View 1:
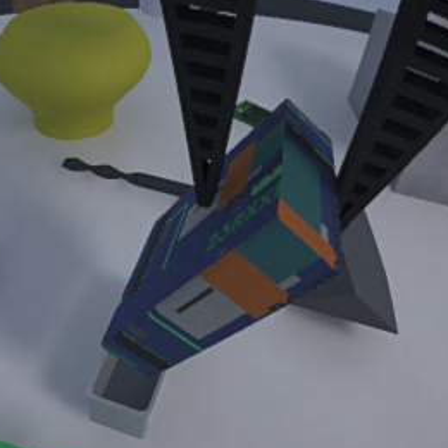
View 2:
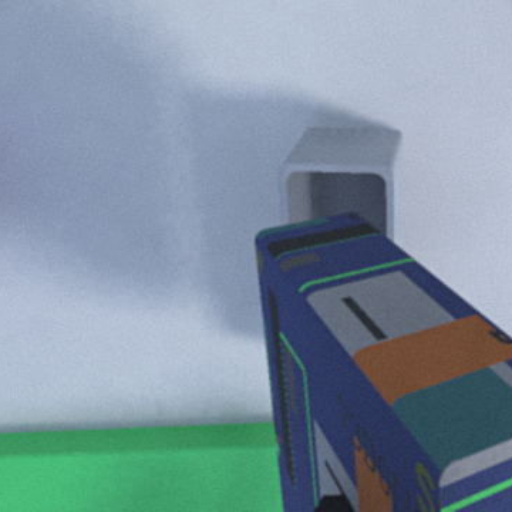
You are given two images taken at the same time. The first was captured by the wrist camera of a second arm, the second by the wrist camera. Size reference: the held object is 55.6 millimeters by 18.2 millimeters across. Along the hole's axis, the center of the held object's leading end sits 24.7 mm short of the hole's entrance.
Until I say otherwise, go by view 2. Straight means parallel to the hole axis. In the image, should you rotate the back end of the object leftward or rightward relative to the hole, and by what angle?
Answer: Leftward, 27°
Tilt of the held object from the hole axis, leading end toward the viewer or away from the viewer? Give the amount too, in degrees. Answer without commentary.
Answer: Away, 14°
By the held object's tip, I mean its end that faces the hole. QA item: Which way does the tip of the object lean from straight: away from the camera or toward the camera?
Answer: The tip leans 14° away from the camera.
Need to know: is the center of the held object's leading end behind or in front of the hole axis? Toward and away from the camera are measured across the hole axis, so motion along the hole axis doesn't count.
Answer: In front
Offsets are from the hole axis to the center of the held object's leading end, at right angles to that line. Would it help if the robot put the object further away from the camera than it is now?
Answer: Yes
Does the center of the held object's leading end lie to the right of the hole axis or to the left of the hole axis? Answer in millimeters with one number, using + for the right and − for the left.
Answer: 0
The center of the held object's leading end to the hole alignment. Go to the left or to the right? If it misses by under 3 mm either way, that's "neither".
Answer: neither
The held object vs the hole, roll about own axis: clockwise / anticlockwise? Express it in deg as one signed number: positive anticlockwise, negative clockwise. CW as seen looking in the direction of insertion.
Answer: 1
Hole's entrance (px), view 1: [146, 333]
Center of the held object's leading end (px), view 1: [154, 290]
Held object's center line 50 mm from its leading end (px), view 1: [270, 200]
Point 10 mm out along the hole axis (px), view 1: [148, 318]
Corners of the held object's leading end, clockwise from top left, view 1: [156, 219], [195, 249], [152, 379], [99, 346]
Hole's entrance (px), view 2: [340, 299]
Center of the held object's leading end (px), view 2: [321, 367]
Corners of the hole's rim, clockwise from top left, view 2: [284, 170], [386, 173], [388, 411], [300, 410]
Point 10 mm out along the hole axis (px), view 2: [332, 326]
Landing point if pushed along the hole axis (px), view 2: [343, 295]
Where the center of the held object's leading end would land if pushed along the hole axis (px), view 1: [149, 332]
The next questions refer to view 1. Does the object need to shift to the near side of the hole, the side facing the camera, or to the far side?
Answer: near
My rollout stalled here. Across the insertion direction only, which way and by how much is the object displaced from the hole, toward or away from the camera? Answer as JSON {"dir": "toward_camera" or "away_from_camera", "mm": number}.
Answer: {"dir": "away_from_camera", "mm": 1}
